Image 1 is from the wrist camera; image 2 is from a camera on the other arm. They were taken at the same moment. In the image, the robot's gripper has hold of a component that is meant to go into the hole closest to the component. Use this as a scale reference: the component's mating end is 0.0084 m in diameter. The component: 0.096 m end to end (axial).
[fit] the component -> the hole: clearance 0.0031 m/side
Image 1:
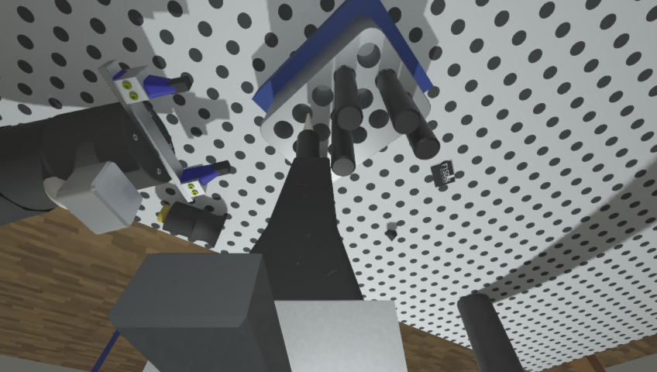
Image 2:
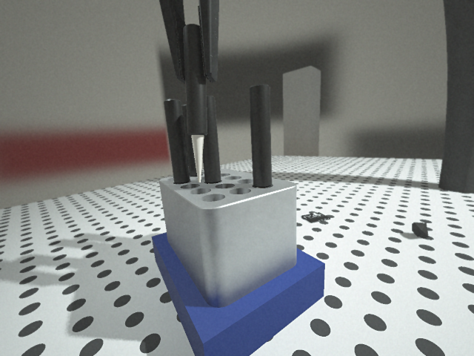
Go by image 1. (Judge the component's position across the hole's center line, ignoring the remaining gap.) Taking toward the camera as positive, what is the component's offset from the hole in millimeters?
2.8 mm

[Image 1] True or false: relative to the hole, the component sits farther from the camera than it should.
False

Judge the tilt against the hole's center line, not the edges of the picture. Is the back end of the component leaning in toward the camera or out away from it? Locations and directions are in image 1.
away

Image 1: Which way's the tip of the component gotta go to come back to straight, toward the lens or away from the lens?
Away

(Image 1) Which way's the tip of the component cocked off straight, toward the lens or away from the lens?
Toward

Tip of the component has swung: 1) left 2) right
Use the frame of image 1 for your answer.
1

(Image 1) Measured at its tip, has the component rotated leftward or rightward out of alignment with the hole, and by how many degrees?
Leftward, 4°

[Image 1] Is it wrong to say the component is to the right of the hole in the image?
No
